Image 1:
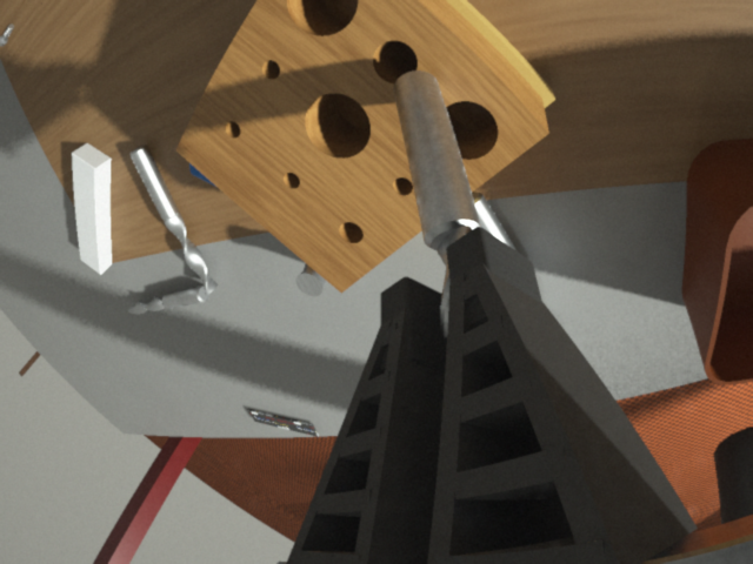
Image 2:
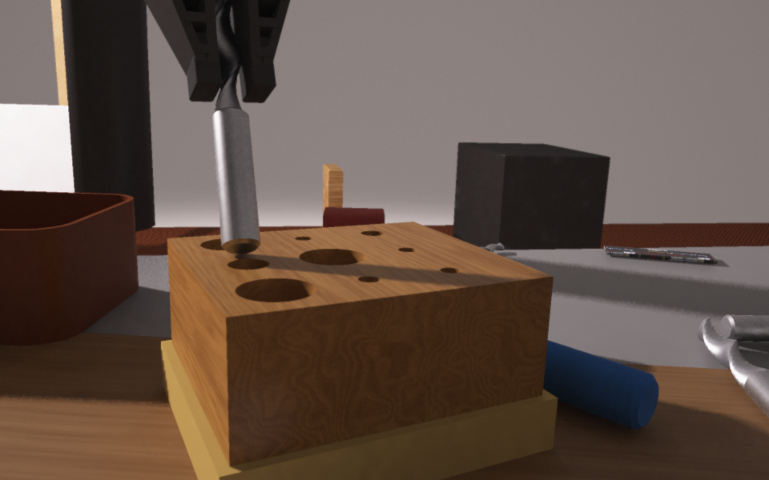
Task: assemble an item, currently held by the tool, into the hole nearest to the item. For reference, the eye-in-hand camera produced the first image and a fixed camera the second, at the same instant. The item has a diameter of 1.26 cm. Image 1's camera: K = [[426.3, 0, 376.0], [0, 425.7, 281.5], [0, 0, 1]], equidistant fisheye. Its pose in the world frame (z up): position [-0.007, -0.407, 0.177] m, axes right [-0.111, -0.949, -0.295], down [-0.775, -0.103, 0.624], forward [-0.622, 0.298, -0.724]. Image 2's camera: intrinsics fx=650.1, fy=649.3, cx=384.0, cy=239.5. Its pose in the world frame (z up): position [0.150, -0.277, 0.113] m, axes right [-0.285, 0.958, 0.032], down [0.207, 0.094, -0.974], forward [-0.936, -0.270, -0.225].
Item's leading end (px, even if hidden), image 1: (414, 85)
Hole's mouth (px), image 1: (395, 62)
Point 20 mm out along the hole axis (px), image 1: (373, 77)
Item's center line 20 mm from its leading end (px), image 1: (428, 135)
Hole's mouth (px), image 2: (248, 264)
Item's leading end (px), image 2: (241, 248)
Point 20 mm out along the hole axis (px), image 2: (247, 201)
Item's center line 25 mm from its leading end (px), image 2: (235, 179)
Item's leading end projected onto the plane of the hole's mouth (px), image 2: (241, 257)
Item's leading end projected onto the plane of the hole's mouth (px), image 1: (417, 83)

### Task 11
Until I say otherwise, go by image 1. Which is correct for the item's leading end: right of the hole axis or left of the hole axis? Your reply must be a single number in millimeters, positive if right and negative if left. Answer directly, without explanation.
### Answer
6.6

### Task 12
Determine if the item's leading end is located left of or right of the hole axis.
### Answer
Right

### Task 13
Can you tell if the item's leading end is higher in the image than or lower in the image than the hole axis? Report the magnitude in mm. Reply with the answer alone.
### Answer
5.6 mm lower

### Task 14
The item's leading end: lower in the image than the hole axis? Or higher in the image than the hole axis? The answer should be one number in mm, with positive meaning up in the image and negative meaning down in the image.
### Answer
-5.6

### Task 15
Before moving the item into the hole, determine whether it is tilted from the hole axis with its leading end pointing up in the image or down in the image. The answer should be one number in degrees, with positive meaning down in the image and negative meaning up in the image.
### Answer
-25

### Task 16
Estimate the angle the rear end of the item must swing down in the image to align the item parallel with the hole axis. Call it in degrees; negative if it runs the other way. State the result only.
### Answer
-25

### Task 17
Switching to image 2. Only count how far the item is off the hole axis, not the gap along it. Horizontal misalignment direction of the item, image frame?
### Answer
left

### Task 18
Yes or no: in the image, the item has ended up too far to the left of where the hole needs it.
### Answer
Yes
